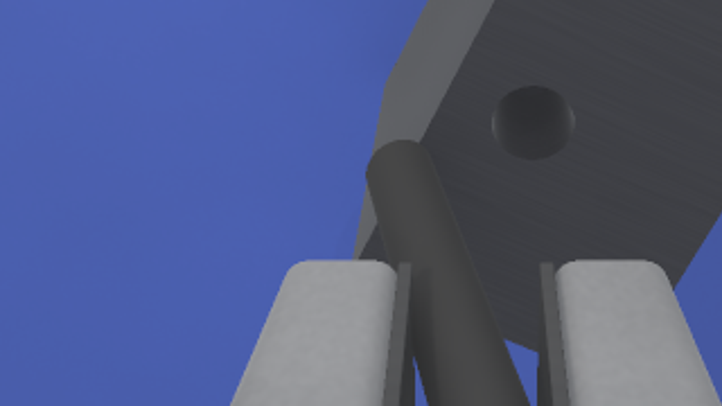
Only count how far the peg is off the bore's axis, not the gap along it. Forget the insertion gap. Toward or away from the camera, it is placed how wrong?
Too far away from the camera
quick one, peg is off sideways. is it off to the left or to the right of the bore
to the left
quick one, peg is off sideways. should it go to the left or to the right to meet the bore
to the right
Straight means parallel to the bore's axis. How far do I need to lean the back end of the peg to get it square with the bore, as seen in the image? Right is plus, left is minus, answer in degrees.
-16°
